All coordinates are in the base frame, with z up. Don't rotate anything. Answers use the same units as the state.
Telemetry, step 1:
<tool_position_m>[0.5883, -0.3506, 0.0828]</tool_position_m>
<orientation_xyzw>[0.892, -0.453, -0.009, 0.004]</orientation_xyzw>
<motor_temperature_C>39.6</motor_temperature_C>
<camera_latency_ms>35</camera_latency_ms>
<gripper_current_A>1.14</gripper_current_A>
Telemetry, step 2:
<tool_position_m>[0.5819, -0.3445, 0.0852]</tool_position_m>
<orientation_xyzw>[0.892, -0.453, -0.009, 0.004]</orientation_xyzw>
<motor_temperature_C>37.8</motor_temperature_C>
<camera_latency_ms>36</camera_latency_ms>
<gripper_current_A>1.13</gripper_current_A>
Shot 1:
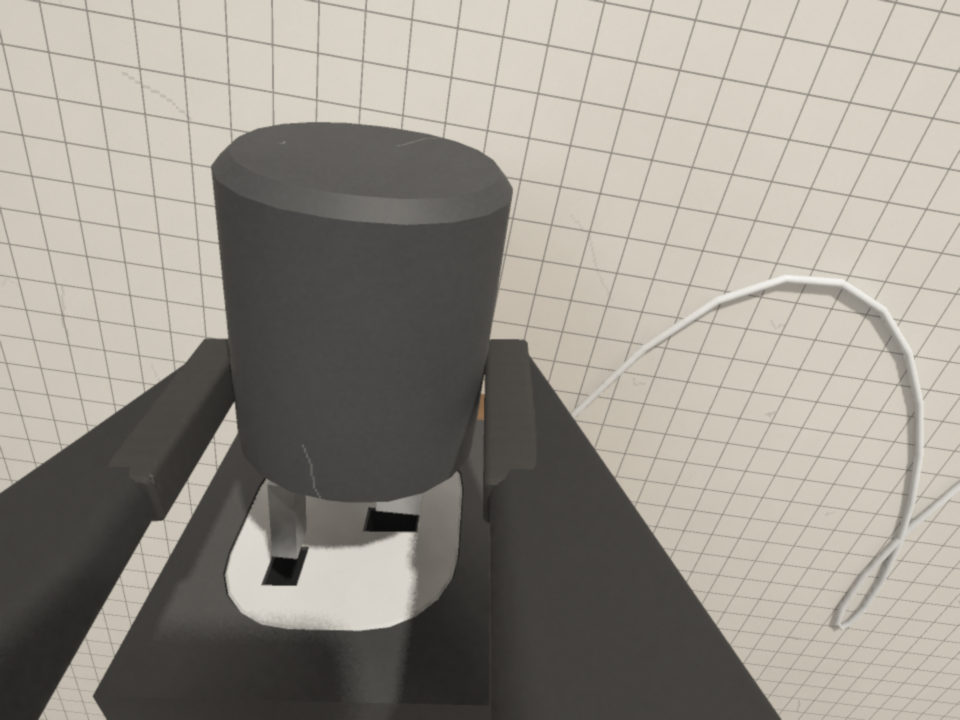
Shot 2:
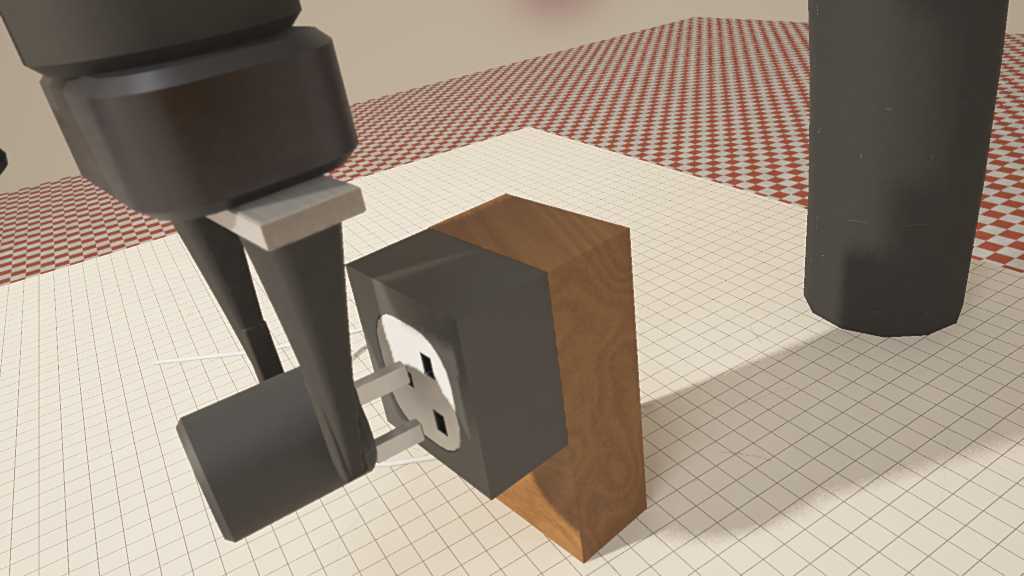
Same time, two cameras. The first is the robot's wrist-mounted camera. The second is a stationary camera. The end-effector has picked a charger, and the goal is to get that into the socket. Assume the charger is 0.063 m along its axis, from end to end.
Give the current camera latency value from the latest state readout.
36 ms
